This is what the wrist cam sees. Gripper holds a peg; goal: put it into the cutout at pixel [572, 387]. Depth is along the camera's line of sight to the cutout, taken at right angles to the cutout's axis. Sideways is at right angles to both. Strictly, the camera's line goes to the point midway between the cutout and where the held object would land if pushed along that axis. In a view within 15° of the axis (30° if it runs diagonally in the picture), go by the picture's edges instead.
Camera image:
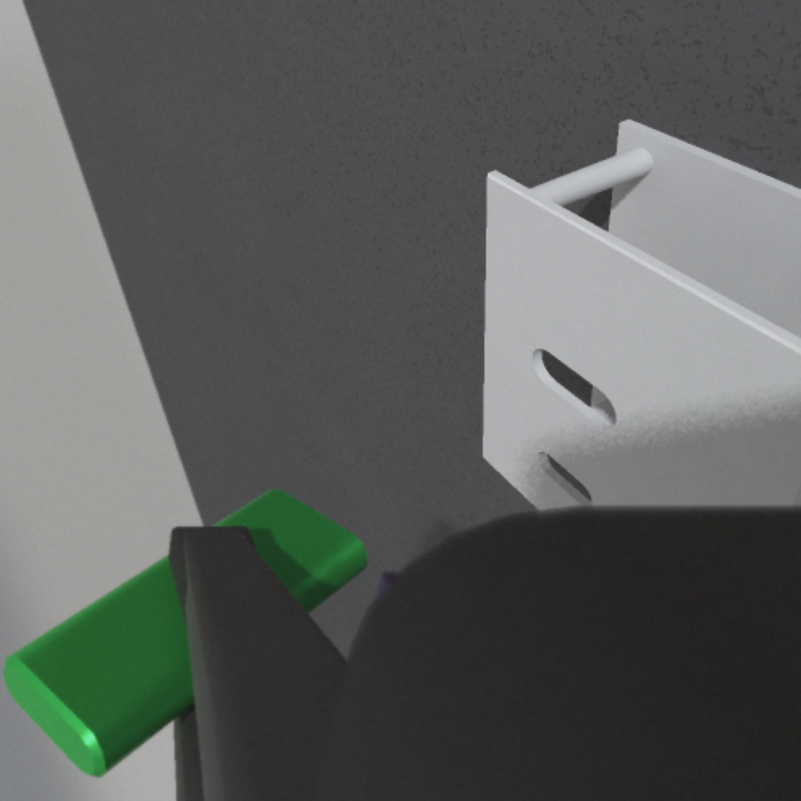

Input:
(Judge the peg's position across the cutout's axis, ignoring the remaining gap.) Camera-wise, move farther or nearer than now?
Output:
Farther

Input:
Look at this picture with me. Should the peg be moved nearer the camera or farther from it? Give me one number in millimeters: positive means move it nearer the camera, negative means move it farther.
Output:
-13.5 mm

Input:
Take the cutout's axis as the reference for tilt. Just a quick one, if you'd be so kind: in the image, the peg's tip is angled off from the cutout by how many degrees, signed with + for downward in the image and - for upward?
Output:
-8.6°

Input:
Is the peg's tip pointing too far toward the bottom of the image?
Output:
No

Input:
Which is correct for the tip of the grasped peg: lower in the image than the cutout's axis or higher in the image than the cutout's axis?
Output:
Lower

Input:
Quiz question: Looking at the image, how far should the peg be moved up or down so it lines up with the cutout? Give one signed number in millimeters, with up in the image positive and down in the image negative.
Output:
+5.7 mm

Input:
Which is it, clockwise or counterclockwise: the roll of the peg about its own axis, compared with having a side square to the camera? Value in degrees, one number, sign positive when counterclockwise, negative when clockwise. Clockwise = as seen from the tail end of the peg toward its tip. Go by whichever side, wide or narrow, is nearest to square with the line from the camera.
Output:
30.2

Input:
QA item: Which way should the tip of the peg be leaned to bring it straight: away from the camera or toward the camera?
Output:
The tip should be leaned 30.2° toward the camera.

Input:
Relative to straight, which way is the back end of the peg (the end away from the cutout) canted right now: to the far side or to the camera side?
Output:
Camera side

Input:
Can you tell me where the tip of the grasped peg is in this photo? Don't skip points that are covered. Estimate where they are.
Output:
(316, 527)

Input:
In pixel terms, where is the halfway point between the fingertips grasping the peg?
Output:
(202, 579)

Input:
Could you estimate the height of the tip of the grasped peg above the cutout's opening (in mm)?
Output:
56.1

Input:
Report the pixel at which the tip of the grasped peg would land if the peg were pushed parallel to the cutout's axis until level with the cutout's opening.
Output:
(635, 401)

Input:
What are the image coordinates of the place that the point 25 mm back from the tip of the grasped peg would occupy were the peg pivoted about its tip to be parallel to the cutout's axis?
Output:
(170, 585)
